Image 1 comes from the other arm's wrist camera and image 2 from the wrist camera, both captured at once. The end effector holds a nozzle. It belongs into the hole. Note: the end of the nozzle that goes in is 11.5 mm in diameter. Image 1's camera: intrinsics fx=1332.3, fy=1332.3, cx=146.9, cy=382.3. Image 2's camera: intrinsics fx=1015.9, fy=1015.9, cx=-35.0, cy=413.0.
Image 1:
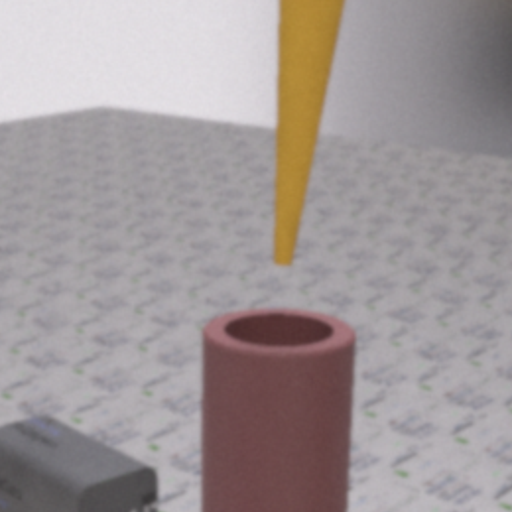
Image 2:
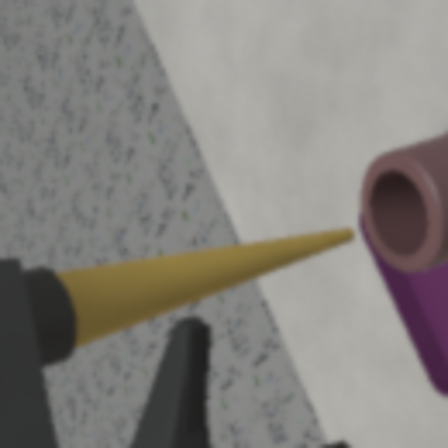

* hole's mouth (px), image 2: (397, 213)
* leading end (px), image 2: (350, 234)
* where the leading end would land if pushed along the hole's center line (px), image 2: (398, 219)
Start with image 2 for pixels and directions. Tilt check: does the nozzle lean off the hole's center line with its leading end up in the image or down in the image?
down
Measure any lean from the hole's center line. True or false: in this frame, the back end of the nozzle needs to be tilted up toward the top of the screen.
False
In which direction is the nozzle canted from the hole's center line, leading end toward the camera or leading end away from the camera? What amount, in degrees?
away, 8°
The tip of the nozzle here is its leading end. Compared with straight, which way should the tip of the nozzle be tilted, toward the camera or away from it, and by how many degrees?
Toward the camera, 8°
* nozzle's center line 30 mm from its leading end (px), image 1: (309, 17)
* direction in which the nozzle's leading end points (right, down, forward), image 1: [-0.08, 0.97, 0.23]
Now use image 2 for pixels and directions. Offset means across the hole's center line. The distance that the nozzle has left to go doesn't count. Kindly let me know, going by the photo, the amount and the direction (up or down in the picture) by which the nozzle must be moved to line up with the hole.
Up, 1 mm
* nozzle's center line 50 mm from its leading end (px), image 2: (71, 309)
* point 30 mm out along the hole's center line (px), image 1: (285, 92)
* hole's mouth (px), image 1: (278, 329)
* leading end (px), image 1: (282, 264)
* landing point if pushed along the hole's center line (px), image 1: (280, 331)
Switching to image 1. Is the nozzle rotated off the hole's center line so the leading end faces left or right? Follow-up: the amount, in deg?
left, 5°
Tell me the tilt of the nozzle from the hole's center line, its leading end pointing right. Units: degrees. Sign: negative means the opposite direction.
-5
